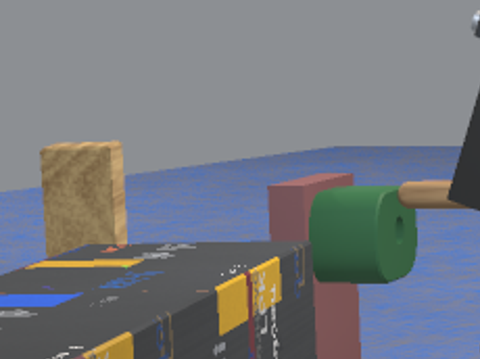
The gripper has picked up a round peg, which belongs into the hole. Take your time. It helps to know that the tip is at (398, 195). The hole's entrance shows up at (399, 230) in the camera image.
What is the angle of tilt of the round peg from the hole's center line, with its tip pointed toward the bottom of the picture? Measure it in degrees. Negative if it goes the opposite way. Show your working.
Tip at (398, 195)
10 mm back along its center line: (437, 194)
If it were straight, that would be at (437, 194)
The difference has a component of 0.0 px toward the bottom of the picture
At about 4.16 px/mm, that's 0.0 / 4.16 = 0.0 mm
Its back end leans asin(0.0 / 10) = 0° that way
So: 0
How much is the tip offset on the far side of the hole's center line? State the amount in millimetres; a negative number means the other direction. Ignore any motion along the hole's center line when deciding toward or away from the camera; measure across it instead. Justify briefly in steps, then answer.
Tip at (398, 195), hole at (399, 230)
Gap along the axis ≈ 0.2 mm
Pushed straight in, it lands at (397, 195)
Its miss has a component of 1.5 px nearer to the camera
Scale that way ≈ 1.25 px/mm
Offset = 1.5 / 1.25 = 1.2 mm
So: -1.2
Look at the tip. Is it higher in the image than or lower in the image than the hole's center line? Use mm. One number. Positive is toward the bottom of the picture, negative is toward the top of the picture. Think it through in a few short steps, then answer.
Tip at (398, 195), hole at (399, 230)
Gap along the axis ≈ 0.2 mm
Pushed straight in, it lands at (397, 195)
Its miss has a component of 35.2 px toward the top of the picture
Scale that way ≈ 4.13 px/mm
Offset = 35.2 / 4.13 = 8.5 mm
So: -8.5
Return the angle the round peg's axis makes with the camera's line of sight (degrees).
72
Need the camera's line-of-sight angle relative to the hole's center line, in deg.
72
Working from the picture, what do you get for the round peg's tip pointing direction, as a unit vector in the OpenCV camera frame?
[-0.96, -0.01, 0.29]
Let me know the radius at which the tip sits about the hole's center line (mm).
8.6
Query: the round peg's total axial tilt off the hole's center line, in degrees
0
